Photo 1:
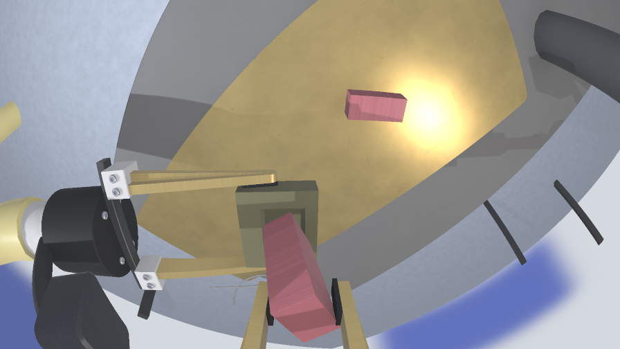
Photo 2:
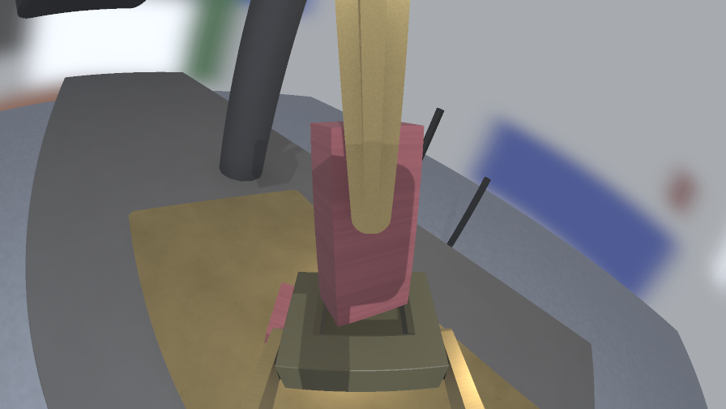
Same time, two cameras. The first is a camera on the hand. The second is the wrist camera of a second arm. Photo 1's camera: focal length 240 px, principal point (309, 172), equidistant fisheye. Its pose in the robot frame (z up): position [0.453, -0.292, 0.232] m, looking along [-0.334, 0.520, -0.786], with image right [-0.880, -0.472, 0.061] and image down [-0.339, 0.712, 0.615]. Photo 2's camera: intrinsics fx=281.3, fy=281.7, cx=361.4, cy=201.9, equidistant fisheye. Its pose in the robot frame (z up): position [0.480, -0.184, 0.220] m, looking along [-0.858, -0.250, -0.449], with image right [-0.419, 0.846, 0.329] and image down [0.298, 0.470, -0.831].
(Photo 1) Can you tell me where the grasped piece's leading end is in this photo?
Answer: (287, 235)
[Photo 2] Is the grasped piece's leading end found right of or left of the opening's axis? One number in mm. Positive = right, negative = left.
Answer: -0.2
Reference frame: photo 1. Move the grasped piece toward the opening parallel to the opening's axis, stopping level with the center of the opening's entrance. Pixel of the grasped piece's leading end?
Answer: (287, 234)
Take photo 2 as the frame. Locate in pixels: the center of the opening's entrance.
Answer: (363, 308)
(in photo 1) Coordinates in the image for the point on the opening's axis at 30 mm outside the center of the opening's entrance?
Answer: (283, 268)
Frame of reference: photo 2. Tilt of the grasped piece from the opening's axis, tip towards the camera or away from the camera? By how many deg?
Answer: 7 degrees towards
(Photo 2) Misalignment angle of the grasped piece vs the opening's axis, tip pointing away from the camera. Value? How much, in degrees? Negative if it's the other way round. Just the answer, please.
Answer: -7
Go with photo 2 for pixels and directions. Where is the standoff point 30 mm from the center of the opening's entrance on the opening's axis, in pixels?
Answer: (364, 240)
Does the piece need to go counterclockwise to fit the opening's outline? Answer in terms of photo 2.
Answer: No
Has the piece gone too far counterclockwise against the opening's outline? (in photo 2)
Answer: Yes
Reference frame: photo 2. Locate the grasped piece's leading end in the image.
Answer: (363, 300)
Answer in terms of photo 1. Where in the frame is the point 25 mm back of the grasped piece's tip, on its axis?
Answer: (294, 263)
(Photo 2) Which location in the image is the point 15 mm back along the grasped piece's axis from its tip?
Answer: (363, 266)
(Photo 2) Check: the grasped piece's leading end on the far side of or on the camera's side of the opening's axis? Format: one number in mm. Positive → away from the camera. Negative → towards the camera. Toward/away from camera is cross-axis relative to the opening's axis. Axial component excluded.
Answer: 2.3
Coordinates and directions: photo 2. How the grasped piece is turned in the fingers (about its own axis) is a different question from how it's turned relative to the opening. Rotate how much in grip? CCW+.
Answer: -26°
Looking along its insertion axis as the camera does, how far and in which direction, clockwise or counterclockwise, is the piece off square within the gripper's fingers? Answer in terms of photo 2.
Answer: It's 26° counterclockwise off square in the fingers.
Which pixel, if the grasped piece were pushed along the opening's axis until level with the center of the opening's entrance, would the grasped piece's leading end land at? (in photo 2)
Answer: (363, 303)
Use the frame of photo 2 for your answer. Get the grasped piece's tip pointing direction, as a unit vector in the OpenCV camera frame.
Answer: [-0.01, 0.93, 0.36]
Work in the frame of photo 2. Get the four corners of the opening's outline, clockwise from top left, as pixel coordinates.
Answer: (324, 287), (402, 287), (408, 330), (318, 330)
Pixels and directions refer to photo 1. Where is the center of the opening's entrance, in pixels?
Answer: (283, 234)
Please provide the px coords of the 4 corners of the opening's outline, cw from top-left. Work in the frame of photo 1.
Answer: (263, 212), (301, 211), (301, 253), (267, 254)
